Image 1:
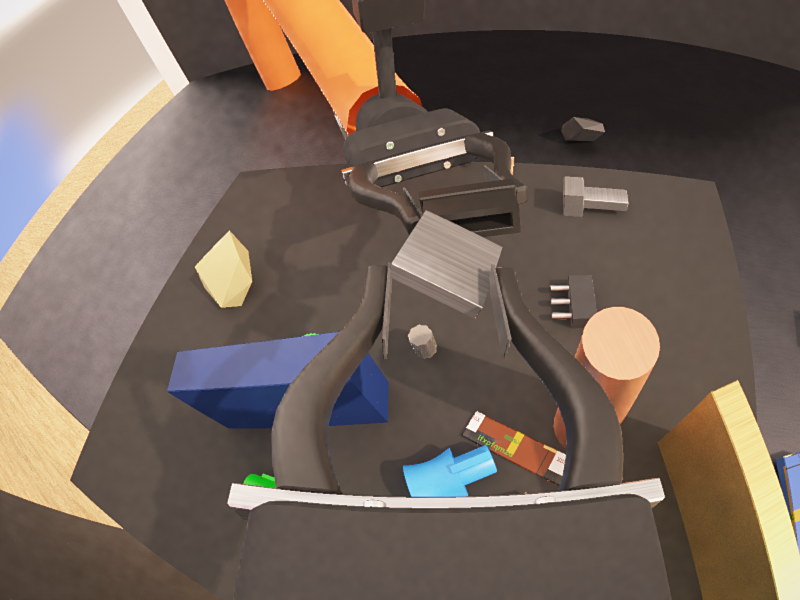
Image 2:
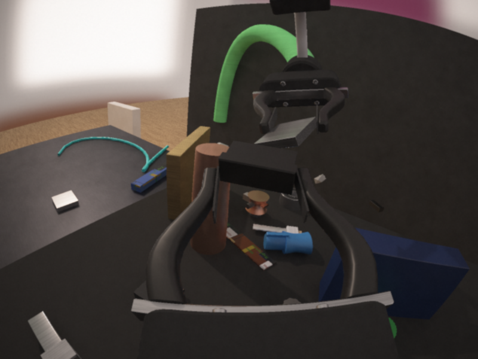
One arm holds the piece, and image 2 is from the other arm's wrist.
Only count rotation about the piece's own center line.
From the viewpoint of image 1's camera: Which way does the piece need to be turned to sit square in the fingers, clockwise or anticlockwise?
Anticlockwise
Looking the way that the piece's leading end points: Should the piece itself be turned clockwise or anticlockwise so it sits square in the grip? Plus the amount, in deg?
Anticlockwise, 16°
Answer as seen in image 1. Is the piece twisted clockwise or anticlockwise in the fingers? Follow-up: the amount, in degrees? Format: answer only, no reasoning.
Clockwise, 16°
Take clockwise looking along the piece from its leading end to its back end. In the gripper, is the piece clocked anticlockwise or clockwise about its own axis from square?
Anticlockwise
